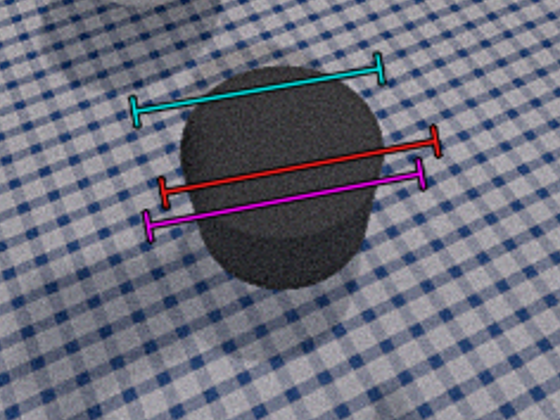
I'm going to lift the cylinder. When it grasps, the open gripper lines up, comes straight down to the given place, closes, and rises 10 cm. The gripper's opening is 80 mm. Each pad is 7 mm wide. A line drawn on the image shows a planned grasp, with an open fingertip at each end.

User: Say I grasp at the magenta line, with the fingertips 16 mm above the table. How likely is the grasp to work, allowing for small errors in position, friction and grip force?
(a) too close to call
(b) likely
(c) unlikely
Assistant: b
